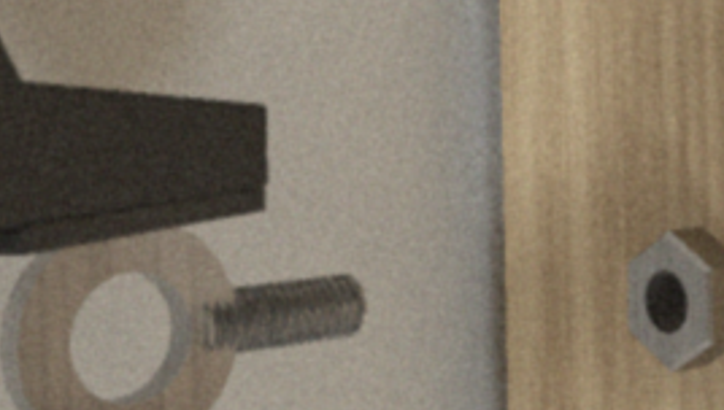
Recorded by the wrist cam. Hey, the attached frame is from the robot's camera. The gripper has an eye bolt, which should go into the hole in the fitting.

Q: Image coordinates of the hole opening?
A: (666, 301)
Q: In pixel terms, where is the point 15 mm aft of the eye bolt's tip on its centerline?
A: (171, 329)
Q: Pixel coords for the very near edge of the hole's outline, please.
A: (687, 299)
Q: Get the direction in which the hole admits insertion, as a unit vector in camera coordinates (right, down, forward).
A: [0.72, 0.00, 0.69]
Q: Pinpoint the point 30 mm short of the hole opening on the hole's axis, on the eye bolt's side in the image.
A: (368, 343)
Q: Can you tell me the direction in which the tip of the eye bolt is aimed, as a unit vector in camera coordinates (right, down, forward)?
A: [0.71, -0.01, 0.70]
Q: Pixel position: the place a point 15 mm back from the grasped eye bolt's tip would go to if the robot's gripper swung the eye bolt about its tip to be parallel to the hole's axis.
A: (169, 326)
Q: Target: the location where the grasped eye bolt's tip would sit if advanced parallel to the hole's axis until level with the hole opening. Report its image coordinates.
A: (629, 270)
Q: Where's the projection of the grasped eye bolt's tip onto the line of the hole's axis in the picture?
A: (385, 341)
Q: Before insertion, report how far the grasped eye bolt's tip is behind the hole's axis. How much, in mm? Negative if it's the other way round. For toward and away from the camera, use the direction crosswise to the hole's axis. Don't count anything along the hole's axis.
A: 4.2
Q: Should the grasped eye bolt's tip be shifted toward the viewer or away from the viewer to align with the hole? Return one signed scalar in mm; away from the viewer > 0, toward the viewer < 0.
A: -4.2
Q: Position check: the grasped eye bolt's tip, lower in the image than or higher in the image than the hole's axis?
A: Higher
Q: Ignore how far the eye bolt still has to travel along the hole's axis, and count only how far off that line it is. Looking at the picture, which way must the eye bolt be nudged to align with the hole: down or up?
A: Down
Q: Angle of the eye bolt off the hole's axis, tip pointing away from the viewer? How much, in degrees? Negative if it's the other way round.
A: 1
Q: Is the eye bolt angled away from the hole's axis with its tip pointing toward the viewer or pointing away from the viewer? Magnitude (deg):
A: 1 deg away
